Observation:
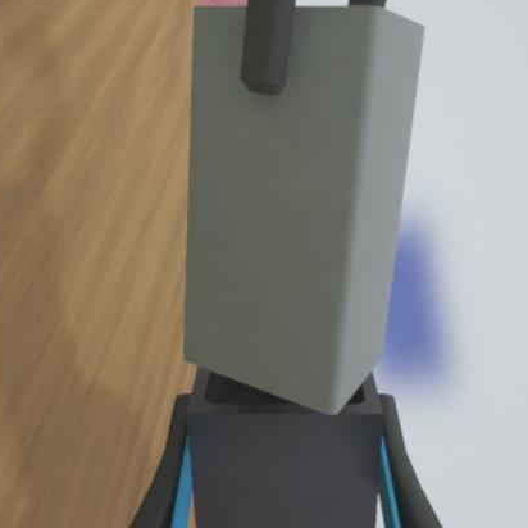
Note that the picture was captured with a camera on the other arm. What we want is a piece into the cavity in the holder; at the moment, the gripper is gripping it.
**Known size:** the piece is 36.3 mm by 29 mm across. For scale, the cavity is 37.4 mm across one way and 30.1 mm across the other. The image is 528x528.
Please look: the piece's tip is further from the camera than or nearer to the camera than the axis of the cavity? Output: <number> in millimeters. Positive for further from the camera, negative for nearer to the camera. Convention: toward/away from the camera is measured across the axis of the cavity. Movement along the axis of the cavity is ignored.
-14.0
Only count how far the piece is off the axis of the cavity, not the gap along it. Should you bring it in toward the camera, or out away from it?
Out away from it
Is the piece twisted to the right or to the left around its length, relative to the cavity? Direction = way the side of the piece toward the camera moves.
Left
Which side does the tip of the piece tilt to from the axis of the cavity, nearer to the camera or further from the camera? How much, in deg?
Nearer, 5.1°
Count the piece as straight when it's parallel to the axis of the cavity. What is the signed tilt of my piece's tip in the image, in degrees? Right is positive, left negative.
-4.6°
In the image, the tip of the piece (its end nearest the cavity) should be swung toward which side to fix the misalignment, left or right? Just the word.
right
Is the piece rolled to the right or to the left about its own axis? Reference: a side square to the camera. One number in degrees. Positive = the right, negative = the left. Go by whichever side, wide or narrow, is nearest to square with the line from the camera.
-25.8
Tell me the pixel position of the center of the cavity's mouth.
(284, 365)
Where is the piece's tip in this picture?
(285, 357)
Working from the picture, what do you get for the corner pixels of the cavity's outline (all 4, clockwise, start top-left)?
(217, 334), (350, 334), (366, 404), (202, 404)
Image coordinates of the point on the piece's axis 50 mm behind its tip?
(303, 132)
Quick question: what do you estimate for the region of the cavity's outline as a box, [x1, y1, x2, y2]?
[202, 334, 366, 404]
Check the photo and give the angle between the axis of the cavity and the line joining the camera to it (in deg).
55.6°
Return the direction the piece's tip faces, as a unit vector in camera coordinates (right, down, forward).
[-0.07, 0.97, 0.25]
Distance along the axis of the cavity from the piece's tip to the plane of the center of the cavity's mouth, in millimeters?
11.7 mm
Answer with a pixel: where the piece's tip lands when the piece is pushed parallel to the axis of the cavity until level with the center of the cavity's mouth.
(285, 401)
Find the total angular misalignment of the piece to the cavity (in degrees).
6.8°
